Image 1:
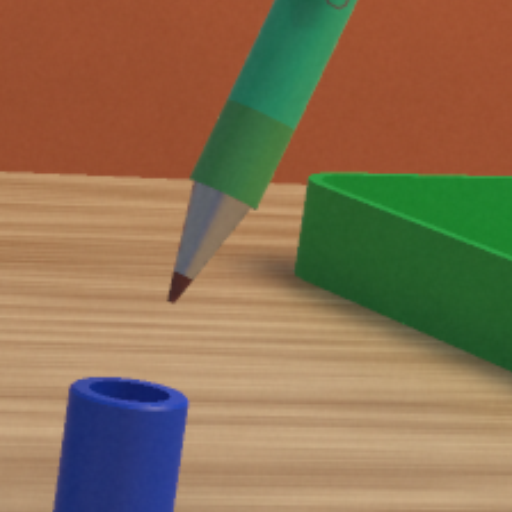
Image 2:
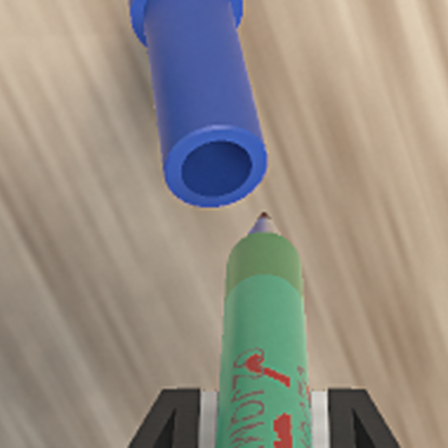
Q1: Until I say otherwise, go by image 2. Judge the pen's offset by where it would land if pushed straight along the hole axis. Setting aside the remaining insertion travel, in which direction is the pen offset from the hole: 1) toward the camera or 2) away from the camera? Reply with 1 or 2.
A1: 1

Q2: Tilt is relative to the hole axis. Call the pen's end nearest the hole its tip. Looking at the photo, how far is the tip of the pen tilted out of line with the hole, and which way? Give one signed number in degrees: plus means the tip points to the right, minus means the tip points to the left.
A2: 6°

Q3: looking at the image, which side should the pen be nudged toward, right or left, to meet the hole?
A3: left

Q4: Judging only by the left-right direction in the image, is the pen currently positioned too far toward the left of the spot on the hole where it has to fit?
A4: No

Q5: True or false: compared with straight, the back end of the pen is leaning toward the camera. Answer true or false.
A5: true

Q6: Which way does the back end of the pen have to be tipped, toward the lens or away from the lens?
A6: Away from the lens

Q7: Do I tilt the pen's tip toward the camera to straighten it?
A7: Yes.
